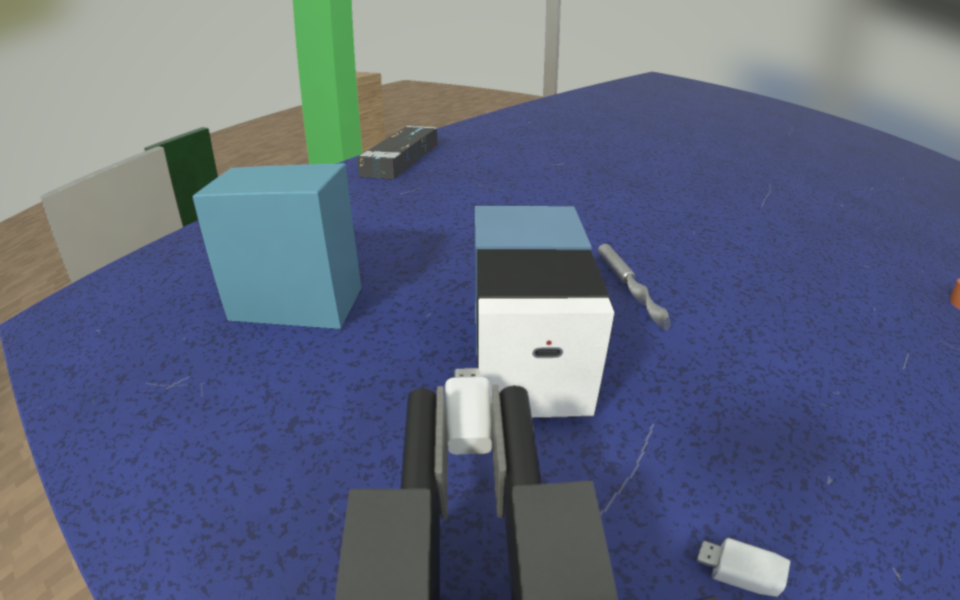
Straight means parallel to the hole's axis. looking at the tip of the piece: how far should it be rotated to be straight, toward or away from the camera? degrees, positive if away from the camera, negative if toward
+2°

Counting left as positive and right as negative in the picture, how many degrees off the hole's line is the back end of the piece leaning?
-2°

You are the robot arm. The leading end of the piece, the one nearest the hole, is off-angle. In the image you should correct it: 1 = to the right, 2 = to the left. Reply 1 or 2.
1

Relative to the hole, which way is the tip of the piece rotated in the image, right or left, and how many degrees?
Left, 2 degrees

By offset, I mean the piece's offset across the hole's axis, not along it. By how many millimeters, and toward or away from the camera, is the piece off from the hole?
2.9 mm toward the camera.

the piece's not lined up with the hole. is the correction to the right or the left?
to the right

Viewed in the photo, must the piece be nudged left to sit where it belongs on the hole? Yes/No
No
